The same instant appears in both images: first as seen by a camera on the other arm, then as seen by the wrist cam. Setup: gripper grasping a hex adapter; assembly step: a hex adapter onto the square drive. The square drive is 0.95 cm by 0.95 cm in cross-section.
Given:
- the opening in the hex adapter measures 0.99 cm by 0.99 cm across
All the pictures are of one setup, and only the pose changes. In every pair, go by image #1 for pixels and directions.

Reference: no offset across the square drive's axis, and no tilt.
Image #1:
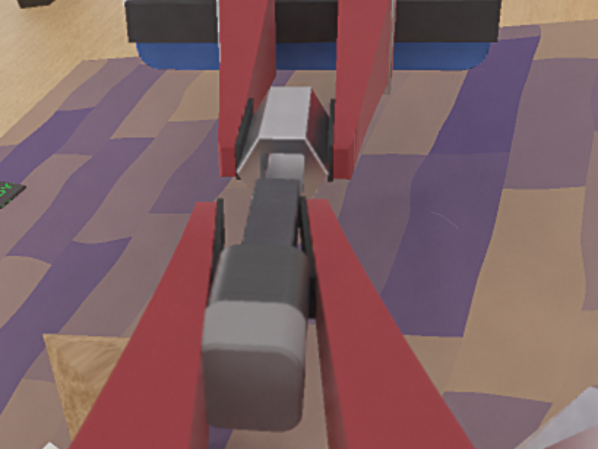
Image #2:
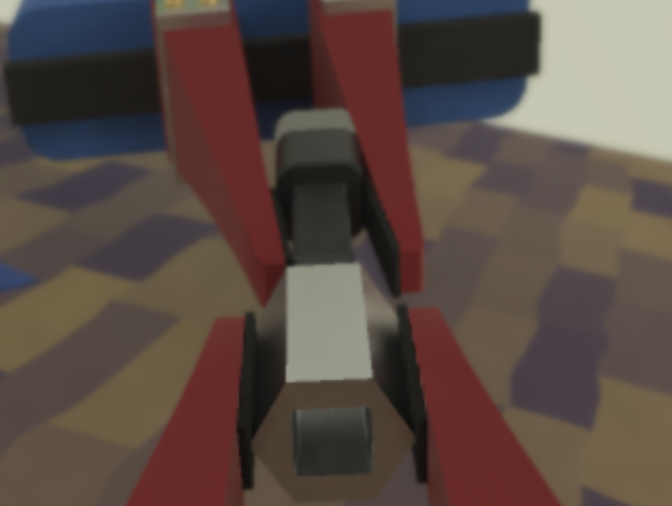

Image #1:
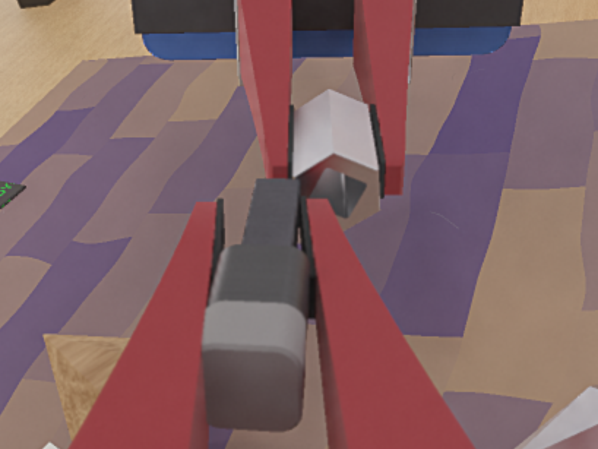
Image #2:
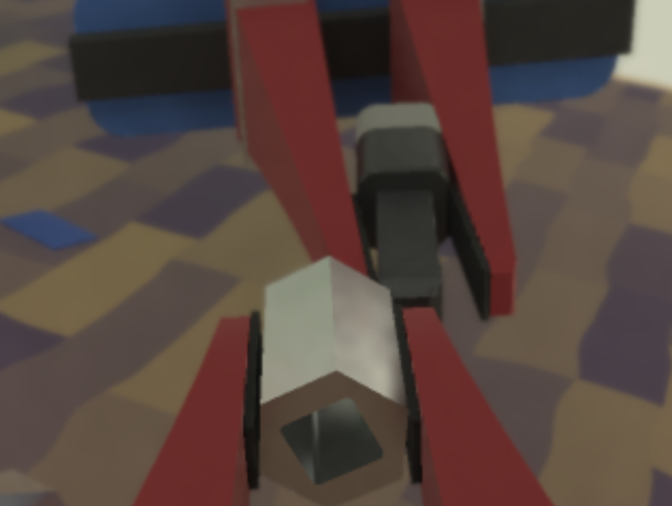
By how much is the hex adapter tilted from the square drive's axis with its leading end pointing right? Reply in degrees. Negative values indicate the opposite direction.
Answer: 3.2
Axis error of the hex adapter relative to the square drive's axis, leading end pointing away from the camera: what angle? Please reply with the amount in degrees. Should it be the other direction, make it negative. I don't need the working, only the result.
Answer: 3.1
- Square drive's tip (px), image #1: [278, 194]
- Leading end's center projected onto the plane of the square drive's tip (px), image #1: [336, 195]

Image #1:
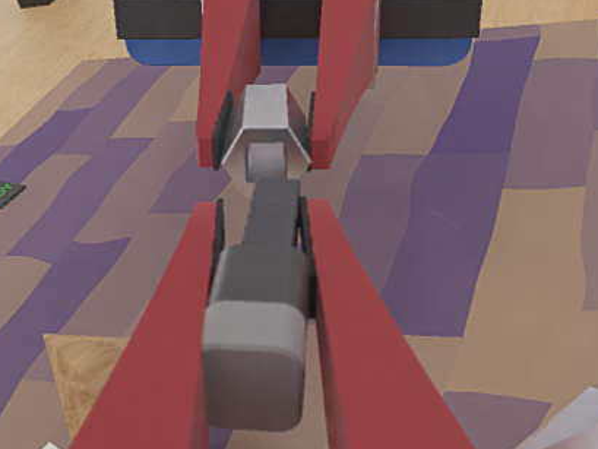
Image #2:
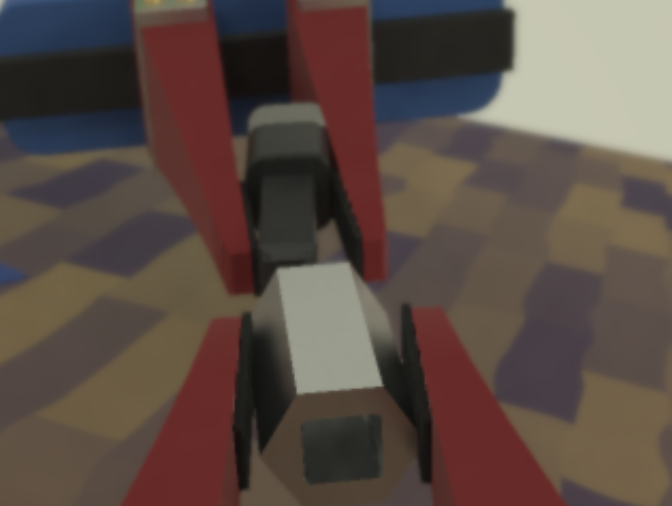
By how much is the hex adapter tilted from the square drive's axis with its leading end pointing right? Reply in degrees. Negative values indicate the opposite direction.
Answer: 4.4
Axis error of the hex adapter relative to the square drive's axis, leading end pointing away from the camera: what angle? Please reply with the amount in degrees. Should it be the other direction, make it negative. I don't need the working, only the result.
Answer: -3.6
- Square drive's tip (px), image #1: [278, 194]
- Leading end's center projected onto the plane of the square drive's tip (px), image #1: [259, 192]

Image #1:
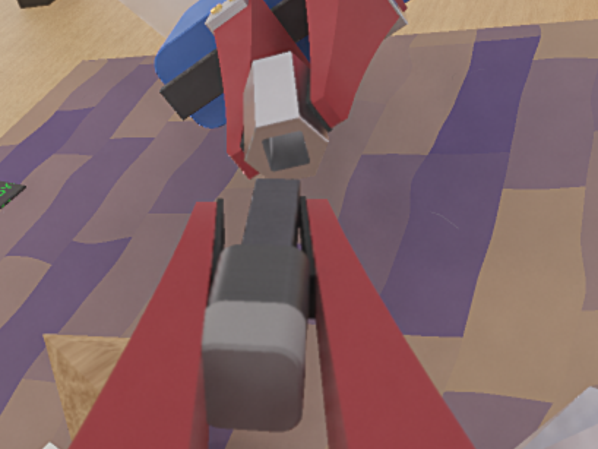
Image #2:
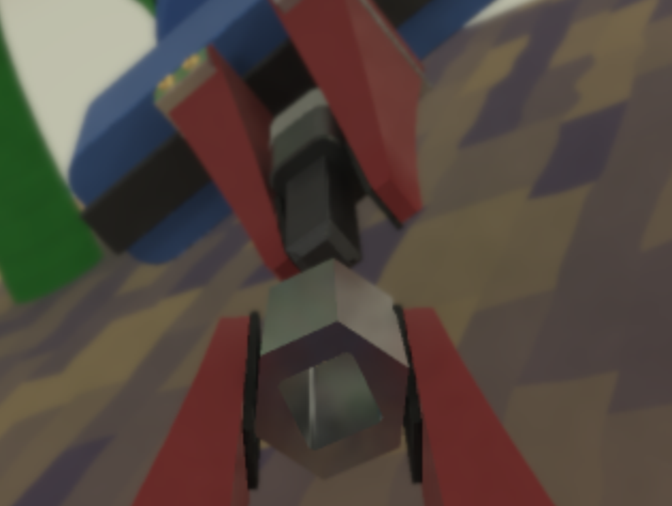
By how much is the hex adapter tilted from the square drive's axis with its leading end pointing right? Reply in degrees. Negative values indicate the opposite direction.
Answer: 8.1
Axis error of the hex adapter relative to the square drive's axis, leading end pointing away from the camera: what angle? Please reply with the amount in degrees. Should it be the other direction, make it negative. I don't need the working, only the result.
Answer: 8.8
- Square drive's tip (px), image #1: [278, 194]
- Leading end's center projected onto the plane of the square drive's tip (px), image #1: [279, 194]

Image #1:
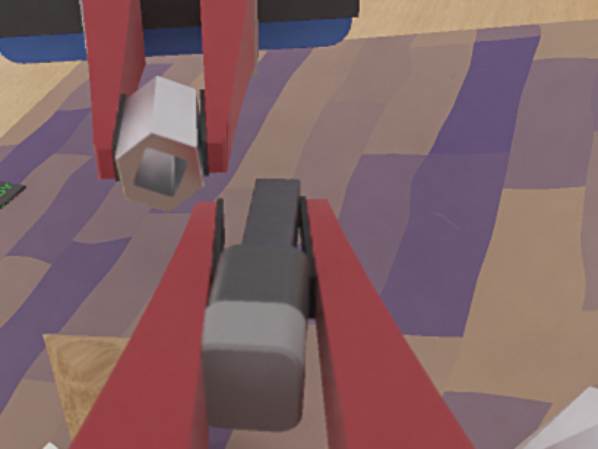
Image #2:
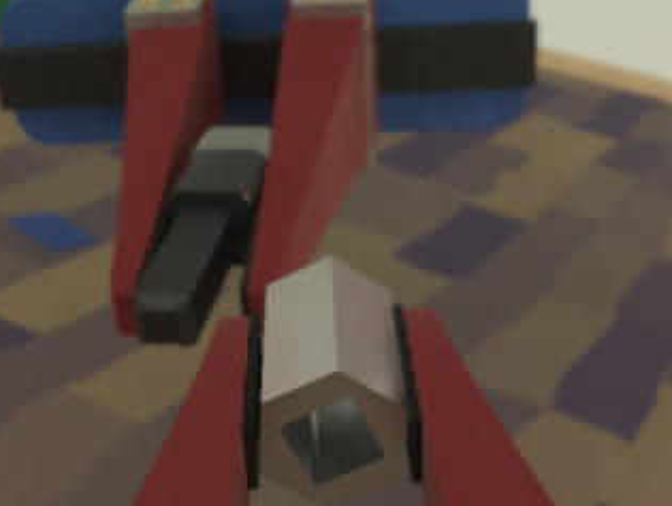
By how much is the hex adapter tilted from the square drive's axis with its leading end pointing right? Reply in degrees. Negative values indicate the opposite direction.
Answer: 10.1
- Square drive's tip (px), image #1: [278, 194]
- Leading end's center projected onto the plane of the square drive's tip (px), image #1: [158, 176]

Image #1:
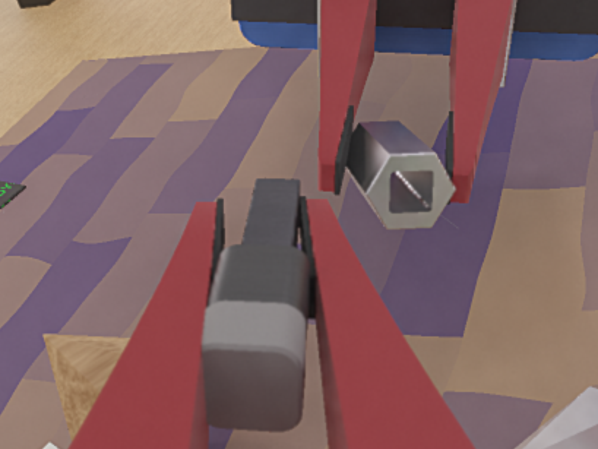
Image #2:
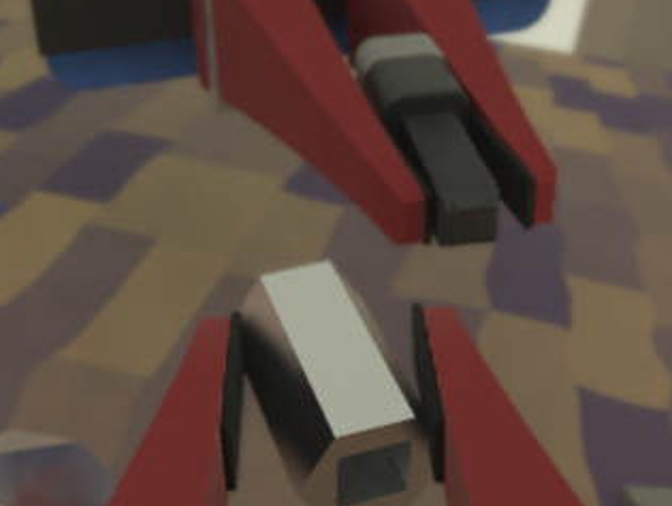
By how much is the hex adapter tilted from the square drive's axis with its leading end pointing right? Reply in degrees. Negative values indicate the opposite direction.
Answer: 11.5
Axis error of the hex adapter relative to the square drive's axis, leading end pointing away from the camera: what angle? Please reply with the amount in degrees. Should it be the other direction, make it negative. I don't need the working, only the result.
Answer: -9.3
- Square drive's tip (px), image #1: [278, 194]
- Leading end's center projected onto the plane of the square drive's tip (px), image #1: [415, 218]
